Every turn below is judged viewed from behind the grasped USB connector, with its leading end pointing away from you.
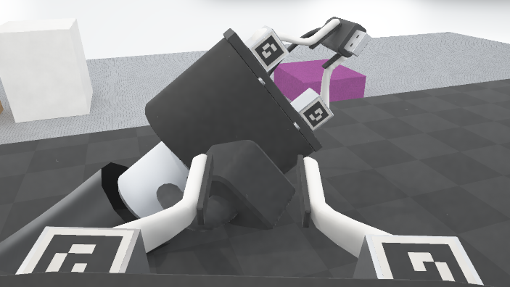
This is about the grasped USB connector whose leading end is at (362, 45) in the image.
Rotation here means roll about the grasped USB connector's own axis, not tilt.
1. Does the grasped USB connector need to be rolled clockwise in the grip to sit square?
No

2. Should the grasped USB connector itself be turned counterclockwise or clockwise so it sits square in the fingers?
Counterclockwise
